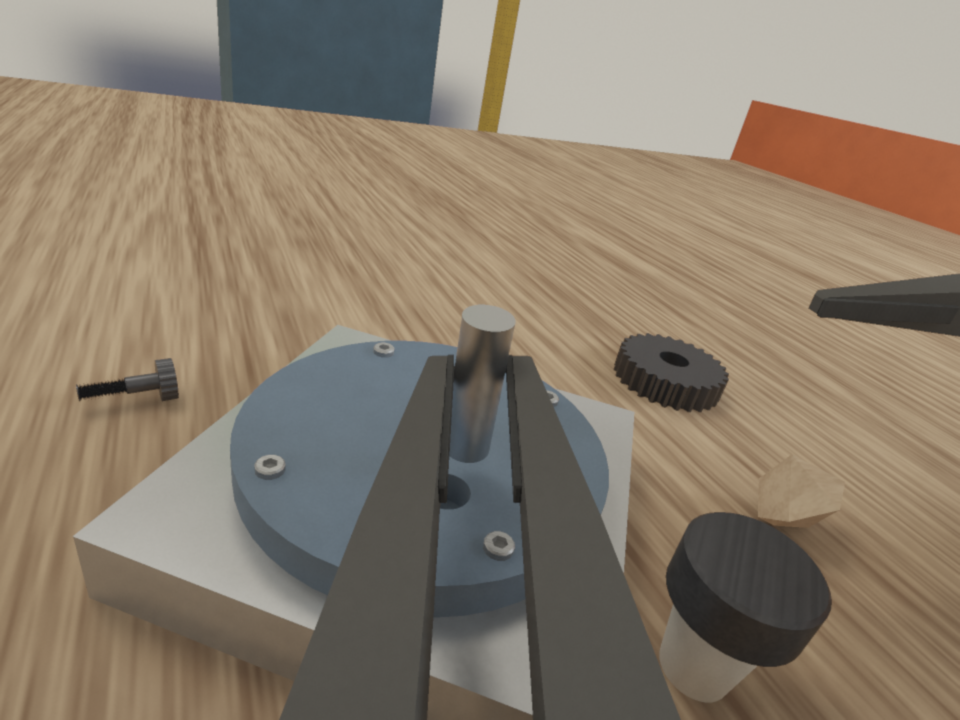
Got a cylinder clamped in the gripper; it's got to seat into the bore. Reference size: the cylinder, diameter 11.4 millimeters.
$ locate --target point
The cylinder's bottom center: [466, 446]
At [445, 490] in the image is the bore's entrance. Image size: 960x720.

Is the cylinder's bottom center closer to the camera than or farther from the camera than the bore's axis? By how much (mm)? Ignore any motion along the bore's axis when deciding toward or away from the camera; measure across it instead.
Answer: 6 mm farther

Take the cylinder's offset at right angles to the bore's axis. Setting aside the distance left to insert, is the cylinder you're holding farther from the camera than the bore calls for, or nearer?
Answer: Farther

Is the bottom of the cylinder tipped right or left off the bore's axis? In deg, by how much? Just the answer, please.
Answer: 1° right

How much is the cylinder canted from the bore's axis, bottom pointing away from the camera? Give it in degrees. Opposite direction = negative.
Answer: 3

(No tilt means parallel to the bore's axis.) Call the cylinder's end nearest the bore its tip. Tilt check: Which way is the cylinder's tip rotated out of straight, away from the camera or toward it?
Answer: The tip is rotated 3° away from the camera.

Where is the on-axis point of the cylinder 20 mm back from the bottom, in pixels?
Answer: [478, 380]

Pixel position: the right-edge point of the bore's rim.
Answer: [470, 495]

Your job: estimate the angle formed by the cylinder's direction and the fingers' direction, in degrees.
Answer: 94

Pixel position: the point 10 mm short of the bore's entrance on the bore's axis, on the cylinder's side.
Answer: [451, 459]

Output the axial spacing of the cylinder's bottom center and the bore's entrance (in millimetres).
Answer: 10

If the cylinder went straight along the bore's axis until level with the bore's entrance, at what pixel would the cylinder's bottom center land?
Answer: [460, 477]
